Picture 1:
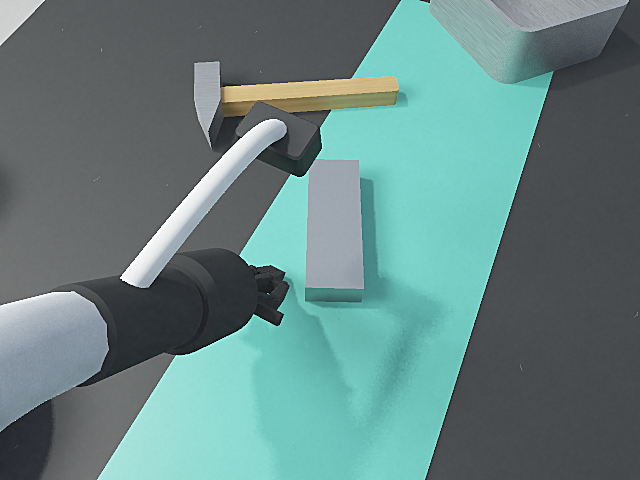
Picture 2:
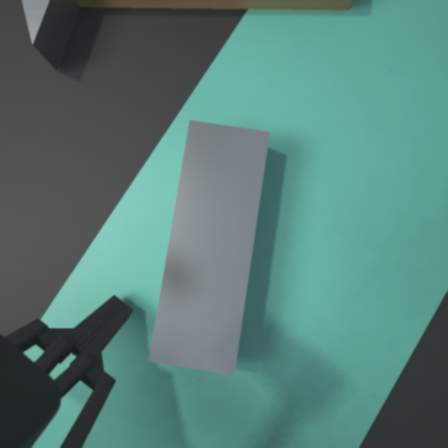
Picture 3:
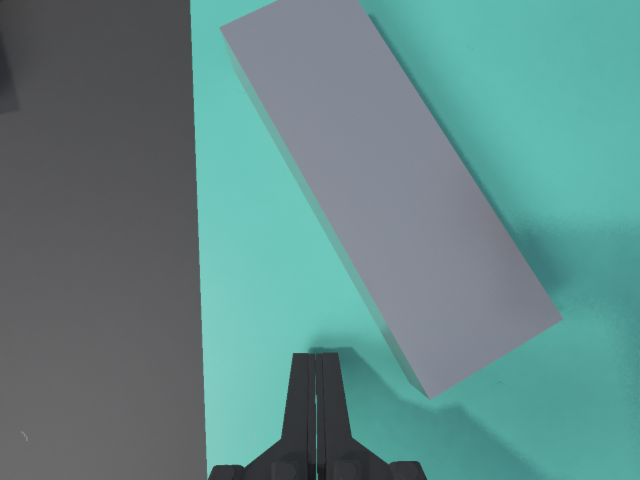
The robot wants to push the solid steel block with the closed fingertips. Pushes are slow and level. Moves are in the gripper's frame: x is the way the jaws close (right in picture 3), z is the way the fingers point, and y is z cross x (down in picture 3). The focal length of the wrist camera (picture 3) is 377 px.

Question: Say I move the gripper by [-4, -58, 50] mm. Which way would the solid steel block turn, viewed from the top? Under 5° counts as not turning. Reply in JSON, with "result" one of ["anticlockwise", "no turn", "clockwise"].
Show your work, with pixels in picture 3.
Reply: The push goes from [315, 363] to [303, 154].
In picture 3, it goes mostly up.
The center of mass is at [374, 176]. Projected to the push's height, it's at [371, 182].
The push's line passes left of the center of mass.
Pushing up, left of the center of mass, turns it clockwise.
Answer: {"result": "clockwise"}

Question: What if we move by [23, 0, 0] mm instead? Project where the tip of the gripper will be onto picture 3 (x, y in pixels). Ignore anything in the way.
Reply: [380, 362]
